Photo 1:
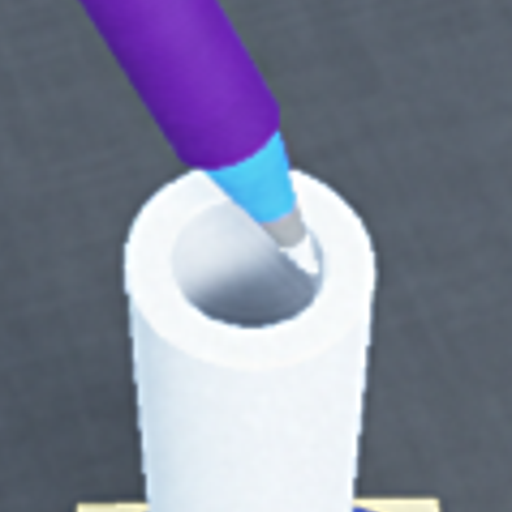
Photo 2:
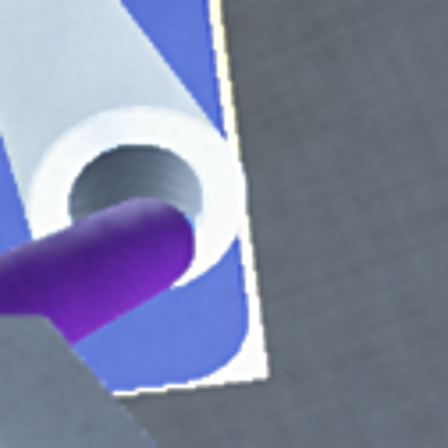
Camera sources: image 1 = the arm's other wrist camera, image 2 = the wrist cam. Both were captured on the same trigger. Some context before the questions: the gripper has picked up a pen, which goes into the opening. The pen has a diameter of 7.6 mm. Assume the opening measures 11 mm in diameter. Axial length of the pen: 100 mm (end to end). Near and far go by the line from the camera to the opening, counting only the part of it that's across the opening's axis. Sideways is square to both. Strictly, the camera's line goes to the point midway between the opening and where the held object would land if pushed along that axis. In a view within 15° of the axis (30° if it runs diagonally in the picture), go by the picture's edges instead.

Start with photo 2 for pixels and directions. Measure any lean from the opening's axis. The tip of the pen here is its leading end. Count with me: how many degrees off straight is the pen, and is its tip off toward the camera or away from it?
20 degrees, away from the camera.

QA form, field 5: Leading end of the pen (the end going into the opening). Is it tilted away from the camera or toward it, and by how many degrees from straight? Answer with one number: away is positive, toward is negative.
20°

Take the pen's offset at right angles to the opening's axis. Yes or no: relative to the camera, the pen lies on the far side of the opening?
Yes

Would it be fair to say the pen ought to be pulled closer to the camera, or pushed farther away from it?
pulled

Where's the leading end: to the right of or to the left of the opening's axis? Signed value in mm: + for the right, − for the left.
4

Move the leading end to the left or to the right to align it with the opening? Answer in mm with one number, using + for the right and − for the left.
-4

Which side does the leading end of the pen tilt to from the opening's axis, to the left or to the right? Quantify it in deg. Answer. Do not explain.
Right, 16°
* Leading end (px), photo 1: [312, 270]
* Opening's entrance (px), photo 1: [247, 259]
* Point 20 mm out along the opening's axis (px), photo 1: [247, 111]
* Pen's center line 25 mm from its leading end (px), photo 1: [169, 35]
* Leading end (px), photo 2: [194, 219]
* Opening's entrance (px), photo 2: [135, 203]
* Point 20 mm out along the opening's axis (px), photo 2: [174, 280]
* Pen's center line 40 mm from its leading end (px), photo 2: [46, 293]
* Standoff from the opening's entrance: 1 mm
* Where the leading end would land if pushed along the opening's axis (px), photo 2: [191, 214]
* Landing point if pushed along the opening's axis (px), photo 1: [311, 279]

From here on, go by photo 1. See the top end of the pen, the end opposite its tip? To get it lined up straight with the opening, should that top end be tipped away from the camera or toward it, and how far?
Toward the camera, 11 degrees.

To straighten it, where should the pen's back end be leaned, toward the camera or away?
It should be leaned toward the camera.
